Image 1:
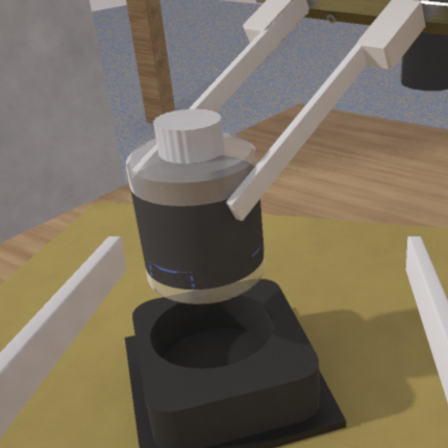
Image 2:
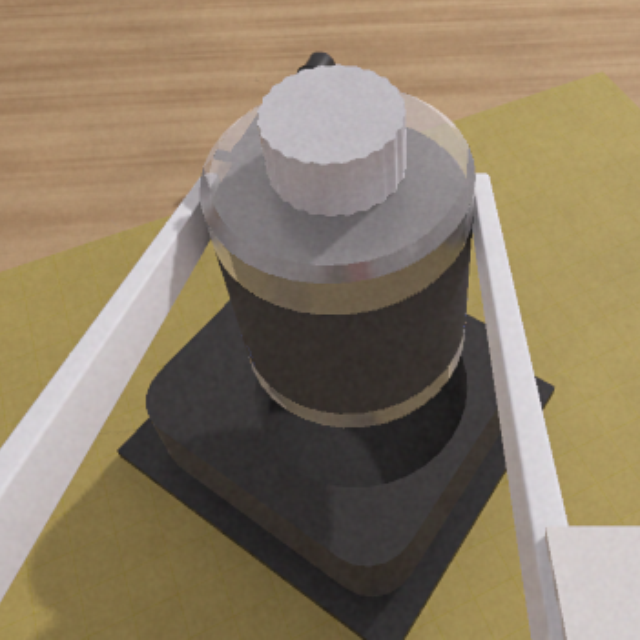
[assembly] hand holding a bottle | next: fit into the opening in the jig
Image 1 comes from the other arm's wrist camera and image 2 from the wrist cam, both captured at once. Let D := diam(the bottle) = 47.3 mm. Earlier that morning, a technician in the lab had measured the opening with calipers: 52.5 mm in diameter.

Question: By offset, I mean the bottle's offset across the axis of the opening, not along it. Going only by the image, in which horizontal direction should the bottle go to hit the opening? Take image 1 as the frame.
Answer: Leftward
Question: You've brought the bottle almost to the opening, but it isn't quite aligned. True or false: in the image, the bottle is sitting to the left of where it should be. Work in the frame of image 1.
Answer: False
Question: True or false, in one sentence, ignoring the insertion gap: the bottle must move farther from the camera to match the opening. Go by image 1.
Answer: False, it must not move farther from the camera.
